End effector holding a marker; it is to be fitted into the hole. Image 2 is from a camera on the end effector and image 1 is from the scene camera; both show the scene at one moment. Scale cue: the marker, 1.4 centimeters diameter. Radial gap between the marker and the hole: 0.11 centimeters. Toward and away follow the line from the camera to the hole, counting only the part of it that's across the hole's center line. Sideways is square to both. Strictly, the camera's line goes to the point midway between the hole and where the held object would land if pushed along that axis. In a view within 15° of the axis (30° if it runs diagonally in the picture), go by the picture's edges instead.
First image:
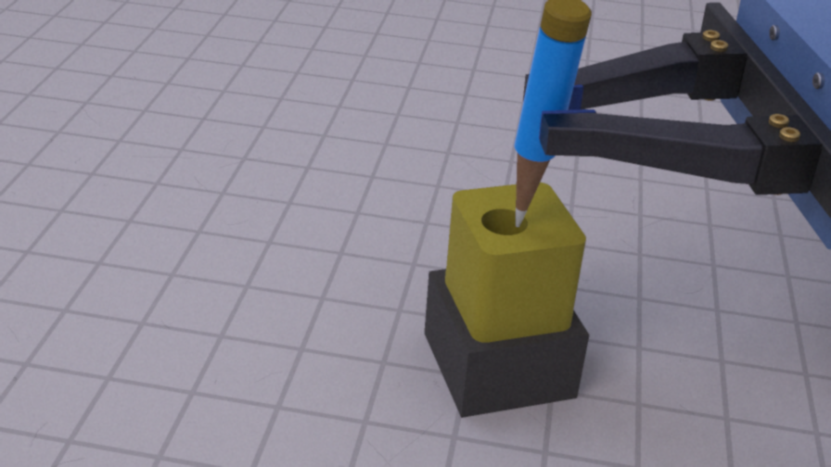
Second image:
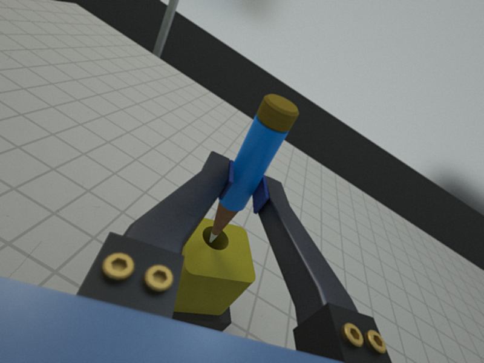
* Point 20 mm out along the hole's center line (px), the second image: (232, 215)
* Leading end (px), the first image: (517, 225)
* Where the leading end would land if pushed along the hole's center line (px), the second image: (210, 241)
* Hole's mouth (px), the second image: (215, 237)

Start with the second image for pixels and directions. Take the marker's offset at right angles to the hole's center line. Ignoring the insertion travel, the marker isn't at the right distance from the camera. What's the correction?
Move it farther from the camera.

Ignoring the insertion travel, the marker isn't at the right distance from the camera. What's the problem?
It's too close to the camera.
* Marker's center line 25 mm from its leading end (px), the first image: (530, 168)
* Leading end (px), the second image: (210, 241)
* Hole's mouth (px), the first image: (504, 221)

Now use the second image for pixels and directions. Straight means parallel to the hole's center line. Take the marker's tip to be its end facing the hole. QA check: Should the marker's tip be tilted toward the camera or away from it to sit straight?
The tip should be tilted 4.9° toward the camera.

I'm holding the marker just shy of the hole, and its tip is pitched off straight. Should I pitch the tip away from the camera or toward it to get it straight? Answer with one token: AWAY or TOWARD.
TOWARD
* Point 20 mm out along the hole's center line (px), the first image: (510, 172)
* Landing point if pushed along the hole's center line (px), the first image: (517, 226)

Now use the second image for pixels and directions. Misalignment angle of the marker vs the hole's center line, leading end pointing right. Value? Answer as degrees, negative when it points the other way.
5.1

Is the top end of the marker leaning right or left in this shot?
Left.
